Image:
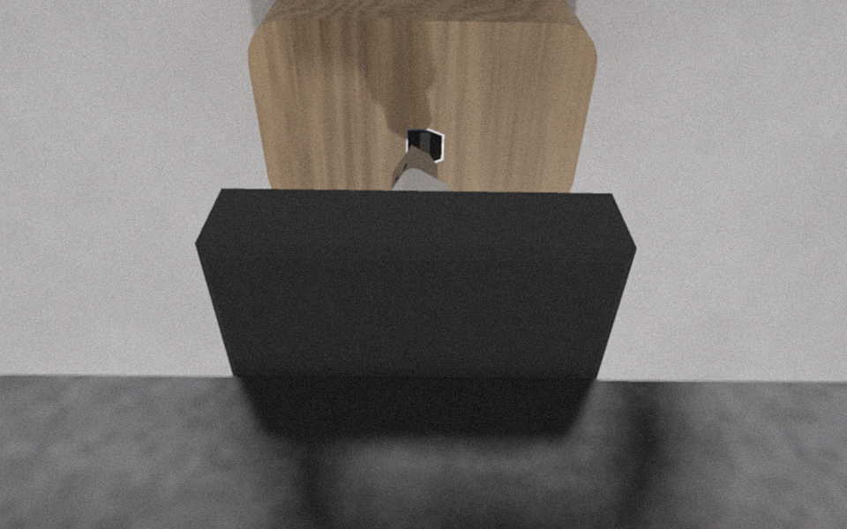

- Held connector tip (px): (416, 166)
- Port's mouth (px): (424, 147)
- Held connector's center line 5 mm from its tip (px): (416, 178)
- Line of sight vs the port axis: 28 degrees
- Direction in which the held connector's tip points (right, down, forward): [0.00, -0.66, 0.75]
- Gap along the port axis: 8.3 mm
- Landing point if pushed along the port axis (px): (416, 147)
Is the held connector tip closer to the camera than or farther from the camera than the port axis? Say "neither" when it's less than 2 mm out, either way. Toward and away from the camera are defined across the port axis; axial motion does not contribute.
neither
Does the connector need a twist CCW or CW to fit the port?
It needs a 31° twist CCW.
